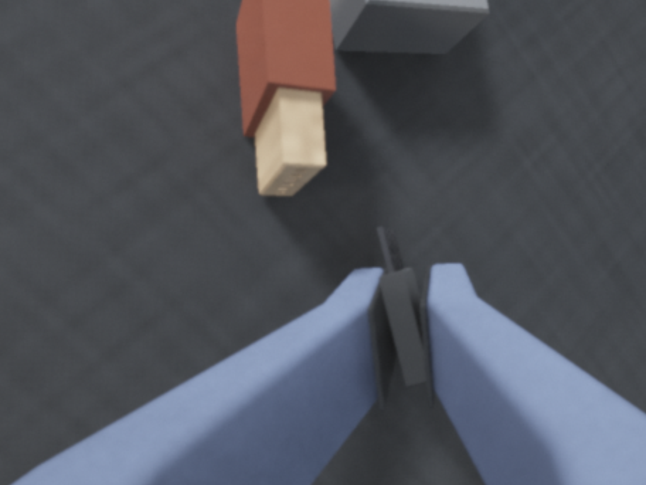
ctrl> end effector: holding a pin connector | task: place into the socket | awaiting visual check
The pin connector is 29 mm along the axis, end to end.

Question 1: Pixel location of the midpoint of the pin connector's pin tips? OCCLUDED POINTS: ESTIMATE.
(386, 229)

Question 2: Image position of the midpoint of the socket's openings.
(289, 182)

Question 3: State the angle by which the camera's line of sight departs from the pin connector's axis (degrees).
86°

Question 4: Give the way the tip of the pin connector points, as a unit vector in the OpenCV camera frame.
[-0.24, -0.97, -0.07]

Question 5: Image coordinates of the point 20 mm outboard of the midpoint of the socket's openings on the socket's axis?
(297, 297)

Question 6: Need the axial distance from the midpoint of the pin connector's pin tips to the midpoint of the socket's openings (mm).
7.7 mm

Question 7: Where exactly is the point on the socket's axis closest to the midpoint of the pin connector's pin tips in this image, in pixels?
(292, 227)

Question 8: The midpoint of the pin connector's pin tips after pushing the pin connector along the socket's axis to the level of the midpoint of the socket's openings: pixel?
(383, 189)

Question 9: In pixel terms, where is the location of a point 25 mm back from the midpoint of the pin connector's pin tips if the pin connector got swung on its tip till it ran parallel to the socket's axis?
(394, 357)

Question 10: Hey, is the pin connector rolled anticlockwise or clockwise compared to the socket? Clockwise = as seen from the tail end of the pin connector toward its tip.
Anticlockwise

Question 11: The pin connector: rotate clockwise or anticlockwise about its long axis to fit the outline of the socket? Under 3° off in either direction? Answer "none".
Clockwise

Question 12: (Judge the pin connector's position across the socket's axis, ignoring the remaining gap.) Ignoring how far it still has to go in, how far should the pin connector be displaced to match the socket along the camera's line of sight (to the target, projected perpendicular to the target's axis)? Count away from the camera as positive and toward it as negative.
-8.0 mm

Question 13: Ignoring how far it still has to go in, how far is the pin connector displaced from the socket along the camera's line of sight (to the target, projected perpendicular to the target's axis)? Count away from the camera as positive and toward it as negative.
+8.0 mm

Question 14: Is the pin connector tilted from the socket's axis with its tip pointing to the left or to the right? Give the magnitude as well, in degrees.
Left, 11°

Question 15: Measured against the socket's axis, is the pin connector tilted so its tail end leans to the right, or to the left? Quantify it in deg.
Right, 11°

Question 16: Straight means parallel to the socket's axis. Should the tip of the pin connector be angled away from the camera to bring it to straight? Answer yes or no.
yes

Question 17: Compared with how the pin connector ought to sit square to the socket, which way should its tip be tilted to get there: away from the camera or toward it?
Away from the camera
